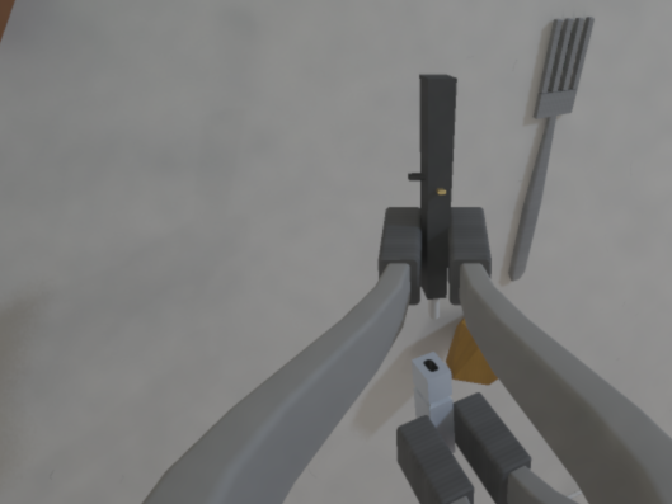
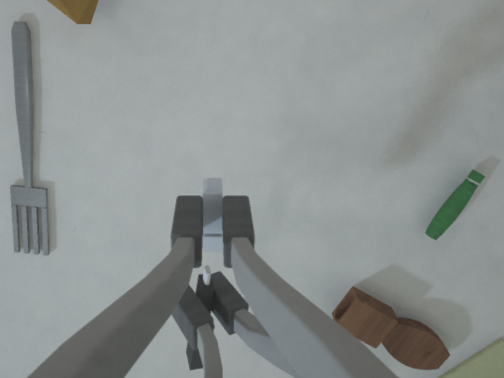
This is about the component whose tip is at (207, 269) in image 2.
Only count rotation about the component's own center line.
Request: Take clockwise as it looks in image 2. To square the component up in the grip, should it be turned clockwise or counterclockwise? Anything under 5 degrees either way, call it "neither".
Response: Counterclockwise
